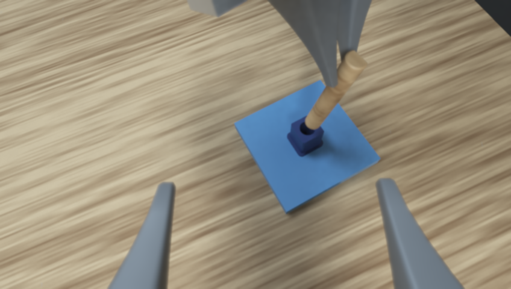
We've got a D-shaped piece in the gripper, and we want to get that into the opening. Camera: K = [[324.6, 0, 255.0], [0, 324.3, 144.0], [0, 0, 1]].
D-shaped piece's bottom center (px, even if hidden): (312,122)
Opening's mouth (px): (307,128)
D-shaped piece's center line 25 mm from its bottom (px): (325,103)
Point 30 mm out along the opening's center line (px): (312,105)
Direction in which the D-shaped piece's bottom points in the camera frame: [-0.12, 0.34, 0.93]
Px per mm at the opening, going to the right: 1.5
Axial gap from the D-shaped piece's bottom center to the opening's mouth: 15 mm
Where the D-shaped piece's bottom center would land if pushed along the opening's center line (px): (310,132)
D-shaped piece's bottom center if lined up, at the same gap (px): (309,117)
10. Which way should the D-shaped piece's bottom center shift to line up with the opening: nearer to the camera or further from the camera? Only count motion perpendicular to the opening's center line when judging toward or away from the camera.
Further
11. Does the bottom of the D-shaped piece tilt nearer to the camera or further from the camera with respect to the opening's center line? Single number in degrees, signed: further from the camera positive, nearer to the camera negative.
1
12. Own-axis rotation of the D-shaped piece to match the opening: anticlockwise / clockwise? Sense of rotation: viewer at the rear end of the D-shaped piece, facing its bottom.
Clockwise
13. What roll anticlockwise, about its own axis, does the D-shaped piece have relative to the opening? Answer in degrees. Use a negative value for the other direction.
13
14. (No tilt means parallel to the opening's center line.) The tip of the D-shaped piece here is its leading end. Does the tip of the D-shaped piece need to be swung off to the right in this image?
Yes.
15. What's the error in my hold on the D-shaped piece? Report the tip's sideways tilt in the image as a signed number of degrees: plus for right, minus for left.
-10°
